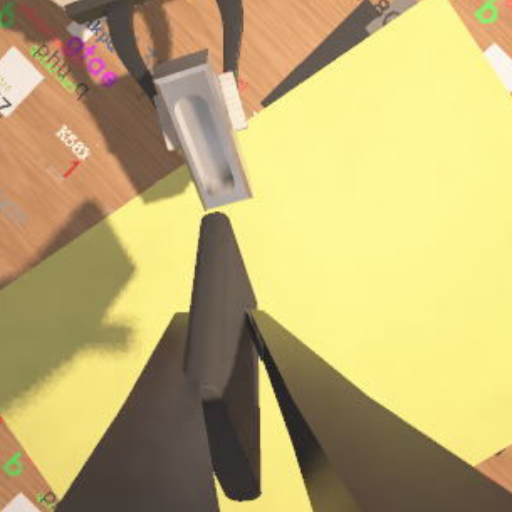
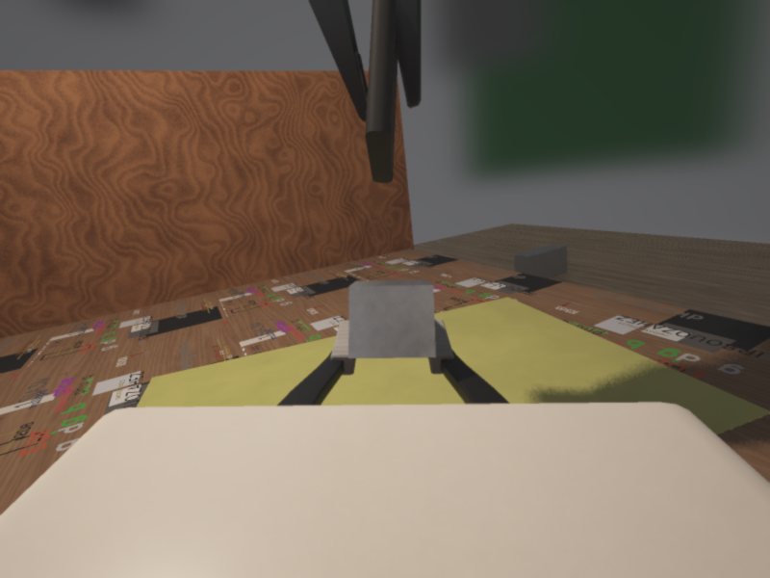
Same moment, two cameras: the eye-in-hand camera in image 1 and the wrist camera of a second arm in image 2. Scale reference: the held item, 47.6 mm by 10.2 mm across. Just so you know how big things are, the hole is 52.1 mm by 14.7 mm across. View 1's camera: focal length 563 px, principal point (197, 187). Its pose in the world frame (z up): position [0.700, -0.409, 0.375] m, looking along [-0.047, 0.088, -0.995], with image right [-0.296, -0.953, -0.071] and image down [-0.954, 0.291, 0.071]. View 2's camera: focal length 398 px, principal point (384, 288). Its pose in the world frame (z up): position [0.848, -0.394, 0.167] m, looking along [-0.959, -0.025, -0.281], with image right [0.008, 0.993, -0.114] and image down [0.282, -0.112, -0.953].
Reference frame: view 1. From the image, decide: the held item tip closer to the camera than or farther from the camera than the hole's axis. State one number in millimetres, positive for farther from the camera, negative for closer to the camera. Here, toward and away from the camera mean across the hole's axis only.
+14.7

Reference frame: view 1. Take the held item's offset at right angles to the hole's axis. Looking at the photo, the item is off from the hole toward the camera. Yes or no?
No

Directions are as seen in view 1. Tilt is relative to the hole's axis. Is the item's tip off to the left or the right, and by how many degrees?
The right, 3°

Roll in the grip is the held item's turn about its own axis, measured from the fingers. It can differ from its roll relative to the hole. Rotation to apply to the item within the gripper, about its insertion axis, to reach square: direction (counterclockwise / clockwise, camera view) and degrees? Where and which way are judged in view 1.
clockwise, 18°

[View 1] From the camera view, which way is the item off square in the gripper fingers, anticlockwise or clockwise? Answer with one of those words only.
anticlockwise

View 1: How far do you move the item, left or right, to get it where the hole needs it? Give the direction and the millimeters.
9.4 mm left

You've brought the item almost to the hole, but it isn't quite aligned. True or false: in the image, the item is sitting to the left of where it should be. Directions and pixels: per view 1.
False

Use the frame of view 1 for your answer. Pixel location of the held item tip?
(230, 265)

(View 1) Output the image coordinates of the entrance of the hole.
(205, 148)

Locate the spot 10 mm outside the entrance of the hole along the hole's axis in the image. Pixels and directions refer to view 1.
(205, 158)

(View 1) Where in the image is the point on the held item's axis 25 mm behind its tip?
(228, 314)

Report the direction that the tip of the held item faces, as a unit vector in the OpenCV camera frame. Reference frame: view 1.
[0.08, -0.52, 0.85]

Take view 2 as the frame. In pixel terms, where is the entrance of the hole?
(392, 297)

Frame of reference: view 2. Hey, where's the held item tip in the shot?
(380, 160)

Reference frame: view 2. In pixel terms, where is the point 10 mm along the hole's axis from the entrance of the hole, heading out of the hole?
(392, 272)

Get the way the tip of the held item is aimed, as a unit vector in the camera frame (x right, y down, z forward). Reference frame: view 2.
[-0.04, 0.99, -0.16]

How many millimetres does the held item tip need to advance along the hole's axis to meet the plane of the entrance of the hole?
65.2 mm

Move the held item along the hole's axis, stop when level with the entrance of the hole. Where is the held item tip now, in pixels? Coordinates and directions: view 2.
(381, 303)

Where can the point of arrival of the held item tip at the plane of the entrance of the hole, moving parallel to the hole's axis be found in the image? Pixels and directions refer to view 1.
(226, 176)

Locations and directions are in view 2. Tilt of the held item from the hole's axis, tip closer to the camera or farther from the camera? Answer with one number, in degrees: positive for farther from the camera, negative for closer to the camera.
0

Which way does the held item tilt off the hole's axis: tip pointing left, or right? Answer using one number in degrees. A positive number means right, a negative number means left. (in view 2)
-3

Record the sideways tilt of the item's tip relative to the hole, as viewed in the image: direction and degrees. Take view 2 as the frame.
Left, 3°
